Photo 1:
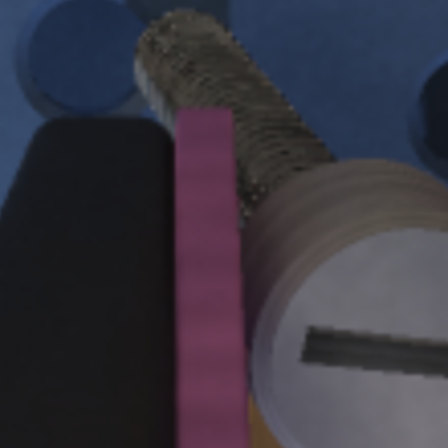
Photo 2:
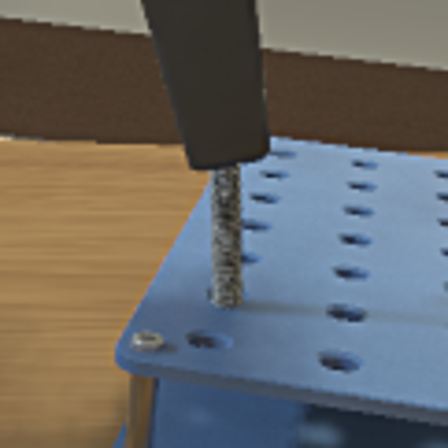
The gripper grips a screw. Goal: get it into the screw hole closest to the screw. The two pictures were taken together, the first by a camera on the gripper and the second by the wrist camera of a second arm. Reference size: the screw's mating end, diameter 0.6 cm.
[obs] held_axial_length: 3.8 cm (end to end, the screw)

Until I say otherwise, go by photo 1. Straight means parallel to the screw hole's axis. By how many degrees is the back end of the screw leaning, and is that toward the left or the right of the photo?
6°, toward the right.
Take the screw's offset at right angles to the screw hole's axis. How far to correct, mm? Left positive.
5.2 mm
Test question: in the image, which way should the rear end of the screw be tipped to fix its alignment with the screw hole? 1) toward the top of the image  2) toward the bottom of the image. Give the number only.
1
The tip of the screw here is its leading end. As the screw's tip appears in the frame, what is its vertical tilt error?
Tip tilted up
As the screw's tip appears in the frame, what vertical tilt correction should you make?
Tip tilted down
